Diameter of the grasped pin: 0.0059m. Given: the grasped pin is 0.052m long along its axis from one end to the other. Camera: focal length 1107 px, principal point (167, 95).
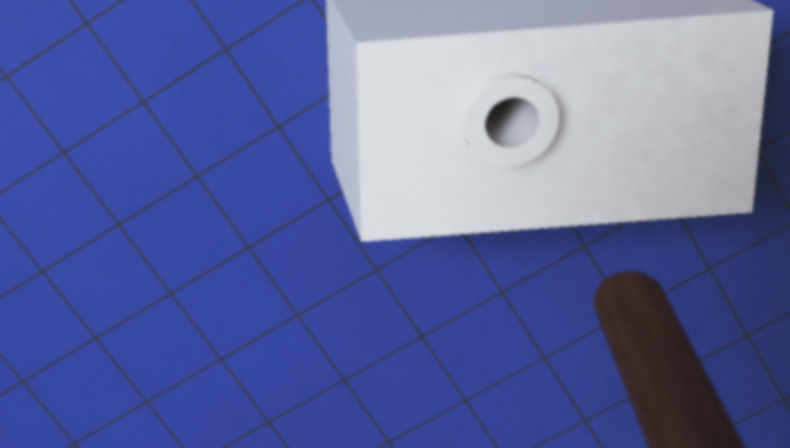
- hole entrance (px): (511, 122)
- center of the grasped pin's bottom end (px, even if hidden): (628, 299)
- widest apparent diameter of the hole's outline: 56 px
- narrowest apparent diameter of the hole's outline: 49 px
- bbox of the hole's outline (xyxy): [484, 97, 539, 147]
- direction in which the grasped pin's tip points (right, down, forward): [0.18, -0.30, 0.94]
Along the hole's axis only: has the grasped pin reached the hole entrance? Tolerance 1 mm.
no
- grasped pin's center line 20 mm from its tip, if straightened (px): (740, 443)
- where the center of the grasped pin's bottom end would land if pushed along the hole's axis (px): (505, 142)
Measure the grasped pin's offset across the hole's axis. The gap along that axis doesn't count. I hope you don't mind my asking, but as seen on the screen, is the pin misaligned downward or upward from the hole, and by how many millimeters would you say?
Downward, 2 mm
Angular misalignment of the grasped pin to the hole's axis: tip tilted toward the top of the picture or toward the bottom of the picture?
down
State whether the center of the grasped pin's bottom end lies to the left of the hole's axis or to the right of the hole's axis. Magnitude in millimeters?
0 mm
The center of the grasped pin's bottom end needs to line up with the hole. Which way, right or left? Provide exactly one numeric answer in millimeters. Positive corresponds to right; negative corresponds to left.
0
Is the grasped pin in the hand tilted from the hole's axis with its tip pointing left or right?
right
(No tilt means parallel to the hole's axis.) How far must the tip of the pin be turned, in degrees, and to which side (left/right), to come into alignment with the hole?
10 degrees, left
